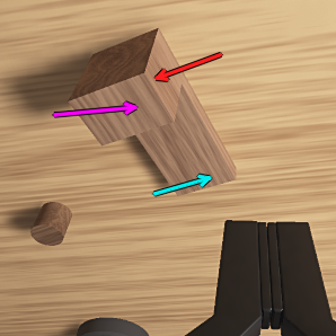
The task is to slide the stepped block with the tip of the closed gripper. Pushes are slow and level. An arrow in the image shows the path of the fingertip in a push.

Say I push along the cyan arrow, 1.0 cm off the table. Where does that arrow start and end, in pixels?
From (154, 193) to (209, 178)

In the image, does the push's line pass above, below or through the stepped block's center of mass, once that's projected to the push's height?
Below it

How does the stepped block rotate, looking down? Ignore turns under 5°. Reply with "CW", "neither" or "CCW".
CCW
